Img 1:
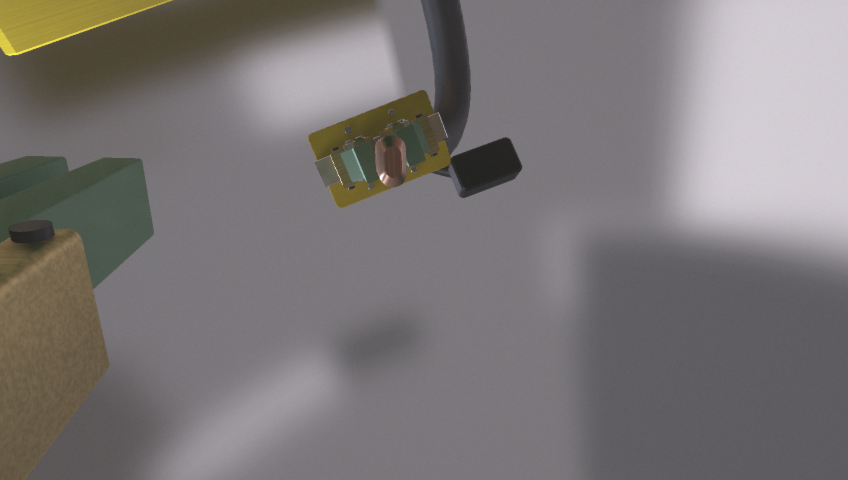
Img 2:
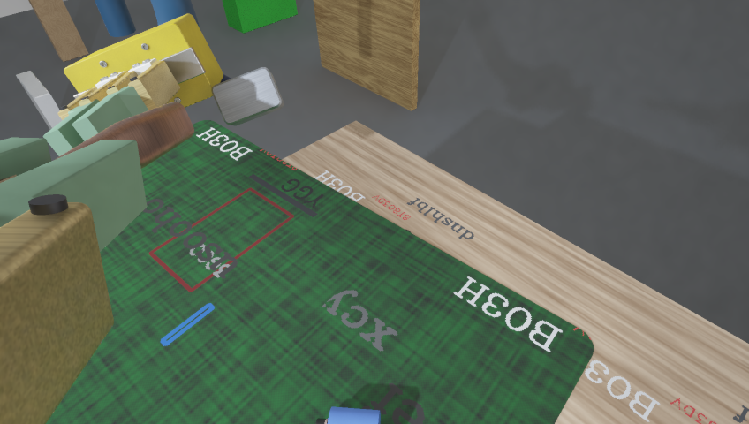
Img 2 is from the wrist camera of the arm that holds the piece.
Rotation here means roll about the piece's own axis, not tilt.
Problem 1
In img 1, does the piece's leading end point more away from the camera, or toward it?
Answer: toward
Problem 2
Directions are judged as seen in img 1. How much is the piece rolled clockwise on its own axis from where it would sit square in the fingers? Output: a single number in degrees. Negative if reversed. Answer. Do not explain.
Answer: 19
